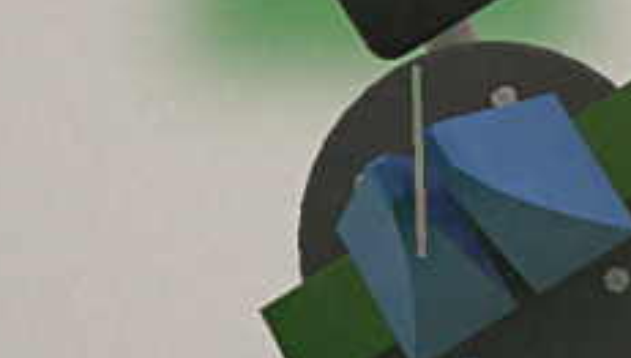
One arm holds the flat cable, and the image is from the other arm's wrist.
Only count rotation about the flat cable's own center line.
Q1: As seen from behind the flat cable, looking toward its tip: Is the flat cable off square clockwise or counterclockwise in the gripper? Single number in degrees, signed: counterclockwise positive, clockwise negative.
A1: 29
